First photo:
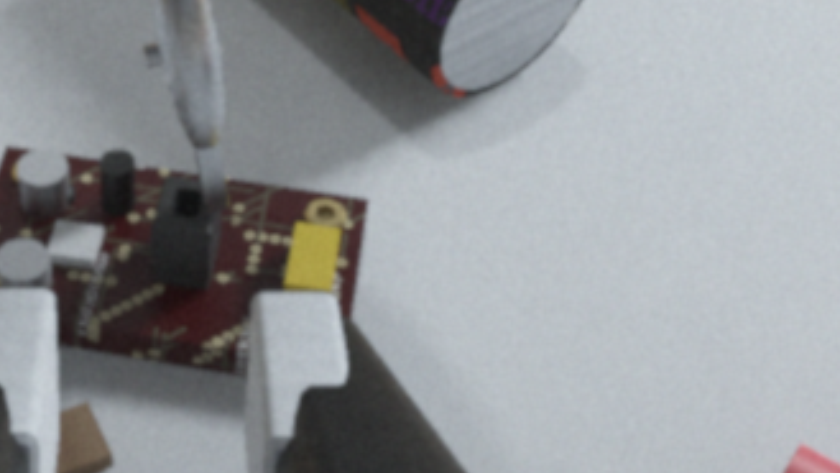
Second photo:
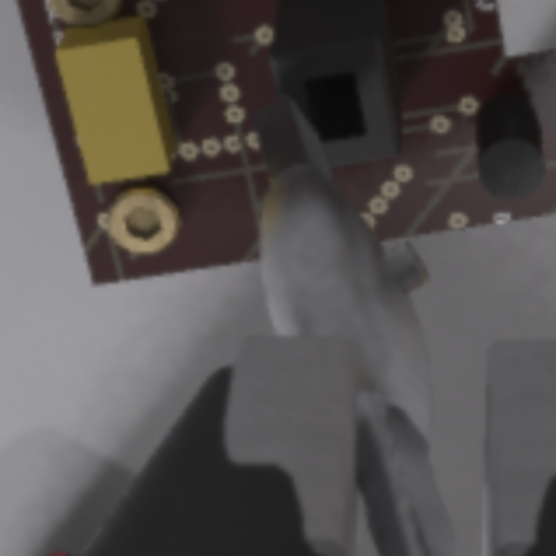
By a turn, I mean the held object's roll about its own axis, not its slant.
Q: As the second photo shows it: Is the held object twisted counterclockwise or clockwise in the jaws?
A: counterclockwise
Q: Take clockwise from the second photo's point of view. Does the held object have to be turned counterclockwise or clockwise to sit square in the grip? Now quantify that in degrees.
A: clockwise, 30.9°
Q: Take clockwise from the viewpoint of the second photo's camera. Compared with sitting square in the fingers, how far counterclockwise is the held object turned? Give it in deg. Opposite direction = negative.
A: 30.9
